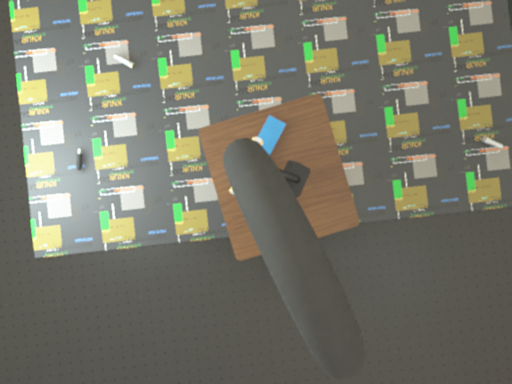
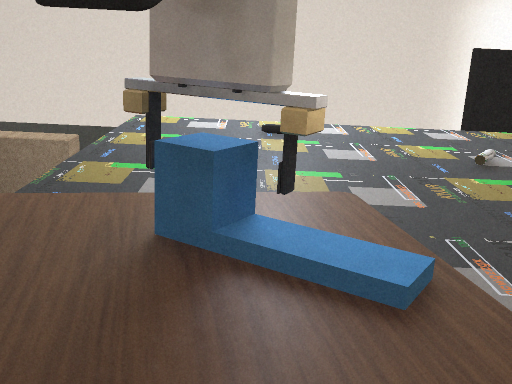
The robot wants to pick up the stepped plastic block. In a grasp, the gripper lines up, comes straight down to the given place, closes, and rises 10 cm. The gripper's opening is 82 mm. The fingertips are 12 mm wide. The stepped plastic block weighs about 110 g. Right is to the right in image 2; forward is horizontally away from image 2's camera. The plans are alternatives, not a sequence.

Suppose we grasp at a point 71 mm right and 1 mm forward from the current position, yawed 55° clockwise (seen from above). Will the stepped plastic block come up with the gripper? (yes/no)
no

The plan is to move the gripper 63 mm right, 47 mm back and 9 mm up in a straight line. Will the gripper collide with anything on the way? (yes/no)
yes

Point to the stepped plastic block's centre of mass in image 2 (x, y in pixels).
(242, 209)

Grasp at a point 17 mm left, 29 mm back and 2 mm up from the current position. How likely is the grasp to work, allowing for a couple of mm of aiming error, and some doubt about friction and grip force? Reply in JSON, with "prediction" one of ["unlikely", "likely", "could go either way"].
{"prediction": "unlikely"}

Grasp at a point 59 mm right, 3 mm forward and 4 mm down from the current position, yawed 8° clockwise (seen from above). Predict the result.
The fingers miss it, and close on air.

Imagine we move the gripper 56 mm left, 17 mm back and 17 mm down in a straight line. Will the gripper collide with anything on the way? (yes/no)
yes

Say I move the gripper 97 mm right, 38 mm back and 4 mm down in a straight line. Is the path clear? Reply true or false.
false

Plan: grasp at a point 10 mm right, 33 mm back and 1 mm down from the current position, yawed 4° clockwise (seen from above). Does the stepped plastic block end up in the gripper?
No

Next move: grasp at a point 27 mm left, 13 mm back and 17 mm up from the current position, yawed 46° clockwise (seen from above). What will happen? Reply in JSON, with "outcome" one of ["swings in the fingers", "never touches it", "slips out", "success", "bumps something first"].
{"outcome": "slips out"}

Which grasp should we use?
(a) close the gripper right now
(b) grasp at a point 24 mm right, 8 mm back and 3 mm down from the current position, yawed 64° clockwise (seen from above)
(a)

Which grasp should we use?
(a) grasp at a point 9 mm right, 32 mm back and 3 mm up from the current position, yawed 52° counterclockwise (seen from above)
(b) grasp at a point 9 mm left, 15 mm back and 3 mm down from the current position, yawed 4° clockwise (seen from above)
(b)

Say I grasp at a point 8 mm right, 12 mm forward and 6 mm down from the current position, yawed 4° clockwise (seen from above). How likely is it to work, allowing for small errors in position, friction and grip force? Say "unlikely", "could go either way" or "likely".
could go either way
